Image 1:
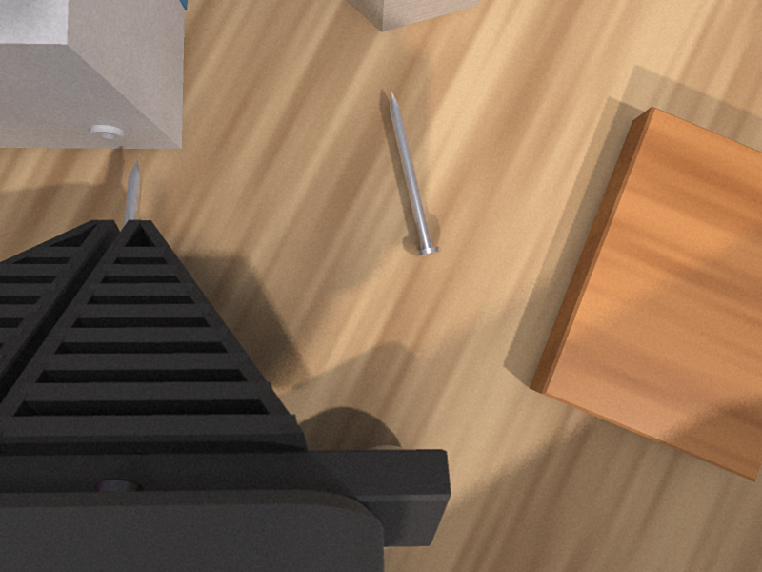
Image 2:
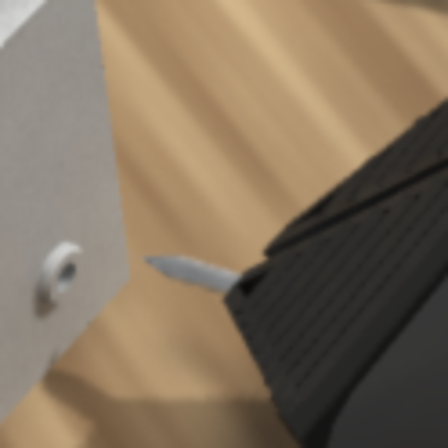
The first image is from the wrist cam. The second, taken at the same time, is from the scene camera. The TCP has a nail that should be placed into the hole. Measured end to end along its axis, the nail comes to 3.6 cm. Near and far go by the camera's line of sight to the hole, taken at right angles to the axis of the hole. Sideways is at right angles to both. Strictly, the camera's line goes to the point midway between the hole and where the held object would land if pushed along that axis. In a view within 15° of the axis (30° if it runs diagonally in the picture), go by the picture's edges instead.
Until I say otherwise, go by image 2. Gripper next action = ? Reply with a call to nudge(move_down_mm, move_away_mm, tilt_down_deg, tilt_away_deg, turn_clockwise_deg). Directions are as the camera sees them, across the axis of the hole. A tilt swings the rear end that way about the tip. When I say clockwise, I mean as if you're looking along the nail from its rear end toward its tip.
nudge(4.6, -3.4, 6, 8, 0)
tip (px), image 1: (137, 161)
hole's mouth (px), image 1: (107, 136)
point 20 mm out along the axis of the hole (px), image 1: (104, 238)
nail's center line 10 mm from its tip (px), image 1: (132, 209)
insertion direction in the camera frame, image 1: [0.00, -1.00, 0.06]
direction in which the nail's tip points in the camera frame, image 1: [-0.02, -0.97, 0.23]
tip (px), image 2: (143, 257)
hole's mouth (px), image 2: (66, 276)
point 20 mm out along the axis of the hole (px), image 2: (244, 359)
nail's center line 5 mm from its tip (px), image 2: (186, 271)
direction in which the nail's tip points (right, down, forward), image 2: [-0.83, -0.20, 0.53]
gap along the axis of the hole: 5 mm
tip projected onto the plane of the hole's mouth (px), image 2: (101, 238)
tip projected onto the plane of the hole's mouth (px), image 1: (137, 136)
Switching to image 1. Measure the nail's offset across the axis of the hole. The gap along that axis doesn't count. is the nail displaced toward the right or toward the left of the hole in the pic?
toward the right
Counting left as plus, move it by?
5 mm
